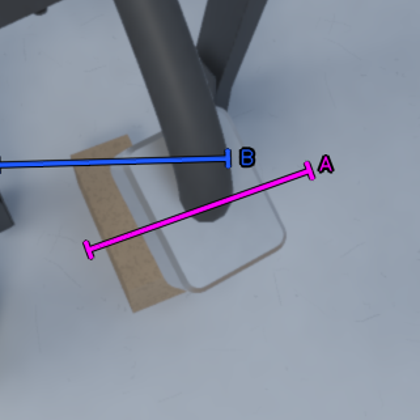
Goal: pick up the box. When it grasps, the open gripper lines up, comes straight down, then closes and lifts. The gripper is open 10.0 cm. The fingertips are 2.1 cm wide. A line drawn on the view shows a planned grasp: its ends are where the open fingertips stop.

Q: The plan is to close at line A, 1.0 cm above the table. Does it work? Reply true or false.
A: true
